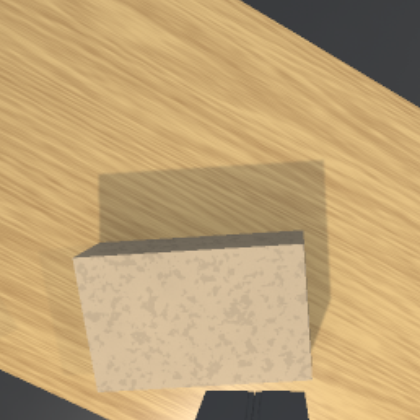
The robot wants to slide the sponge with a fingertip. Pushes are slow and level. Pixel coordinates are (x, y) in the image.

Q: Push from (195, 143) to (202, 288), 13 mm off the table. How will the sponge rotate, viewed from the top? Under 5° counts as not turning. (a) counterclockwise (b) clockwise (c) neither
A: c
